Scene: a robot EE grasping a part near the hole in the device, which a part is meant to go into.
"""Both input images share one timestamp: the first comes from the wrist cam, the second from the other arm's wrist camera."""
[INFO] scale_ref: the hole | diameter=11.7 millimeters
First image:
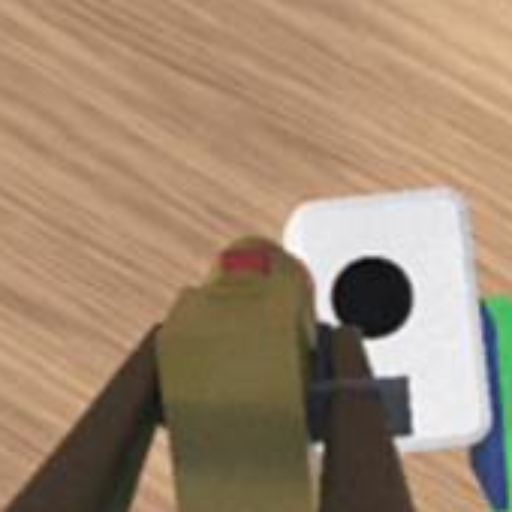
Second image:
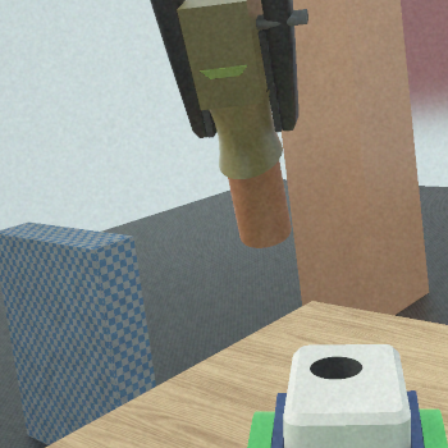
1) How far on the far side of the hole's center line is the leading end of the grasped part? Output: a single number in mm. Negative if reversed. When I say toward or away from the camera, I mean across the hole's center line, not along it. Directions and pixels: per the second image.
+2.7
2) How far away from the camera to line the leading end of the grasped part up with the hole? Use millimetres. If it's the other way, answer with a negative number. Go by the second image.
-2.7
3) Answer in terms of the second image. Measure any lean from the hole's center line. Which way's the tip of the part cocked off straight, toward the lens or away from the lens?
Away
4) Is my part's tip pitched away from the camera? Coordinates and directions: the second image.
Yes.
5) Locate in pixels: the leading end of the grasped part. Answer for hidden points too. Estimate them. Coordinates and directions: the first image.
(269, 291)
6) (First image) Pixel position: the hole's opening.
(372, 297)
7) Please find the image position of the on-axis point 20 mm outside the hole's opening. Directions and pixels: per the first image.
(386, 294)
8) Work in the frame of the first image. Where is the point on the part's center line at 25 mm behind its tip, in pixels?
(257, 352)
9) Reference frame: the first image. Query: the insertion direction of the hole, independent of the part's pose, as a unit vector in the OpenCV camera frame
[-0.06, 0.00, 1.00]
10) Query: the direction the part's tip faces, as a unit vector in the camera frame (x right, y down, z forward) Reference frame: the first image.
[0.02, -0.28, 0.96]
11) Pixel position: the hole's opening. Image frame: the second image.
(336, 367)
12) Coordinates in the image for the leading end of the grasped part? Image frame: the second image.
(266, 235)
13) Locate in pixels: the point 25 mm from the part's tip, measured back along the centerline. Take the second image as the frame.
(246, 129)
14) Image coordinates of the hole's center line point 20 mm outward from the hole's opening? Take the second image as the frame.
(334, 279)
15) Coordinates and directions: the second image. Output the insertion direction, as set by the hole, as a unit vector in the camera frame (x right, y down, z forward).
[0.01, 0.99, 0.11]
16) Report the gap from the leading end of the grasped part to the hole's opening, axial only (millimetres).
29.5
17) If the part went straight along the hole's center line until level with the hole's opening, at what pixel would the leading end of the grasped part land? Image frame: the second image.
(269, 365)
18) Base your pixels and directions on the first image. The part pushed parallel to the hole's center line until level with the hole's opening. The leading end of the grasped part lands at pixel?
(264, 296)
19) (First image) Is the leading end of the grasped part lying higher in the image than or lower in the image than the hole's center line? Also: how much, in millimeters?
0.1 mm higher
